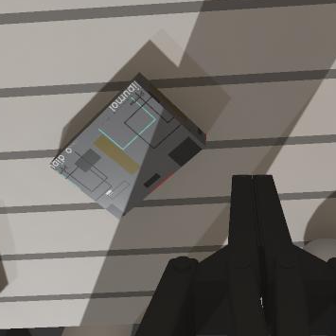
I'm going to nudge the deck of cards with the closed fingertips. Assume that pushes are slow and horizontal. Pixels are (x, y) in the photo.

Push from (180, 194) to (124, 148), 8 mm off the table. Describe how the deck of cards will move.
It slides along with almost no turn.

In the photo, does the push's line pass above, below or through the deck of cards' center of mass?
Through it

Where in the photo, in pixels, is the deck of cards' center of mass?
(128, 150)
